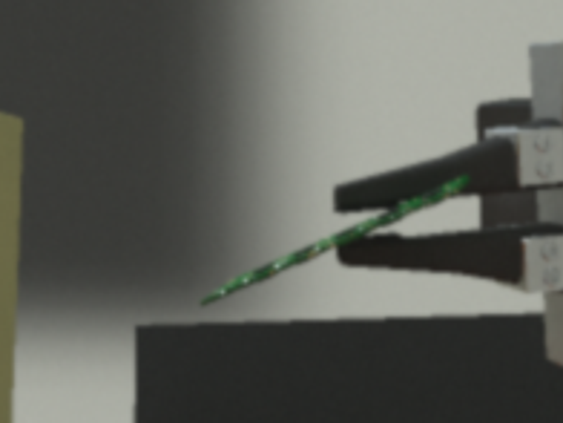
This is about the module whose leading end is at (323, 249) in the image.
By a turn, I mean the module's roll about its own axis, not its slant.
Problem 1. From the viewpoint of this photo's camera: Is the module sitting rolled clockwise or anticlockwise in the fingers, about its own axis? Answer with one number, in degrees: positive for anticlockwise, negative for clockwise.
+22
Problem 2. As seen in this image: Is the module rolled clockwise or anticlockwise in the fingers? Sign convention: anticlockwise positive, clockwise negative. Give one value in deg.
+22
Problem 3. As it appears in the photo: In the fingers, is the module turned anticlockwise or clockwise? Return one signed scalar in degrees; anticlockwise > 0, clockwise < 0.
+22
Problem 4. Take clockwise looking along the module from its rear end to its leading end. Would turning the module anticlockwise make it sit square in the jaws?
Yes
